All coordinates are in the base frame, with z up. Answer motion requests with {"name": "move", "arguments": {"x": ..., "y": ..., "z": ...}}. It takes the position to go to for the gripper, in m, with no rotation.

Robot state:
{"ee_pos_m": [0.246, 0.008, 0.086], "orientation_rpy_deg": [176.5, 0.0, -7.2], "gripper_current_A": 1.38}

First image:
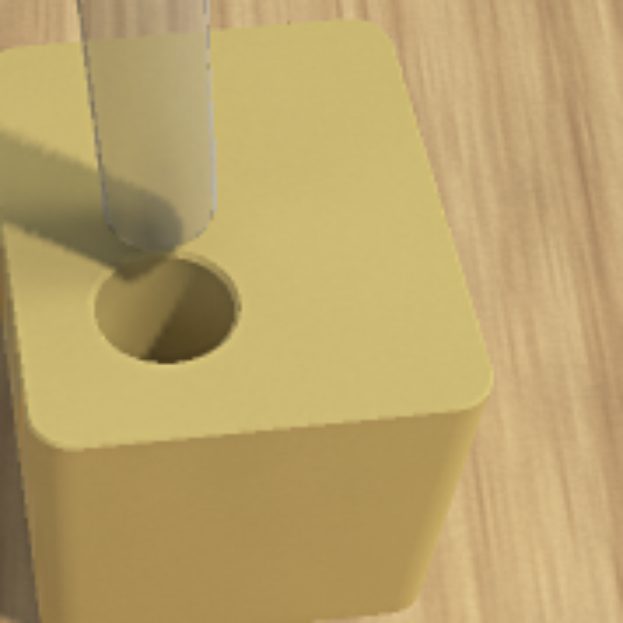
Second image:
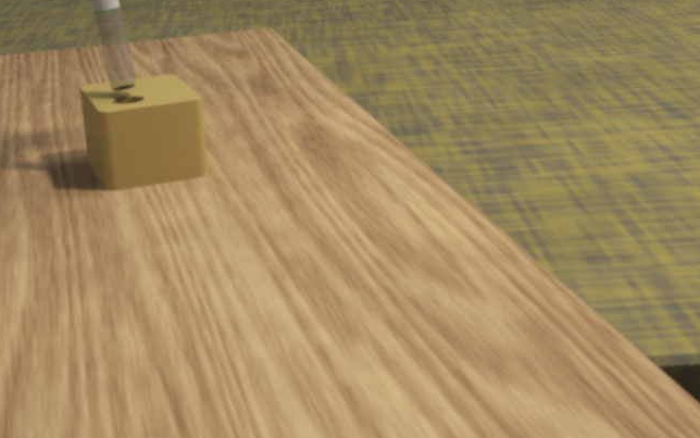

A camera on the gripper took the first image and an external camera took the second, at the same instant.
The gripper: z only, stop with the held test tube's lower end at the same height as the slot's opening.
{"name": "move", "arguments": {"x": 0.246, "y": 0.008, "z": 0.083}}

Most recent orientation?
[176.5, 0.0, -7.2]

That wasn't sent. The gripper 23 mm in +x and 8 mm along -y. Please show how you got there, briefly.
Now at [0.246, 0.008, 0.086]
Move by [0.023, -0.008, 0.000]
x: 0.246 + 0.023 = 0.269
y: 0.008 - 0.008 = 0.000
z: 0.086 + 0.000 = 0.086
Answer: {"name": "move", "arguments": {"x": 0.269, "y": 0.000, "z": 0.086}}
